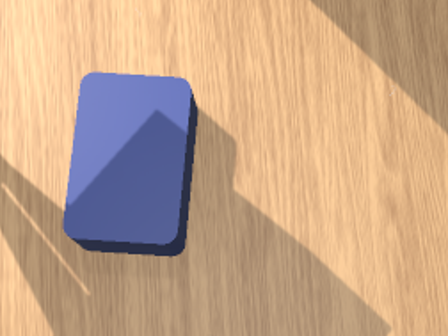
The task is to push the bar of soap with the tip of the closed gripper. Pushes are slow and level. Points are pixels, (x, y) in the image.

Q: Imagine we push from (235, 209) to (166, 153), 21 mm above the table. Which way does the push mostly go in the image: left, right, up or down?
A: left

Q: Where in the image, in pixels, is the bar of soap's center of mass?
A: (133, 165)

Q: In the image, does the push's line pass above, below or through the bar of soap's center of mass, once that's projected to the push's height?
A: Above it

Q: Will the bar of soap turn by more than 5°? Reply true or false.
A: true
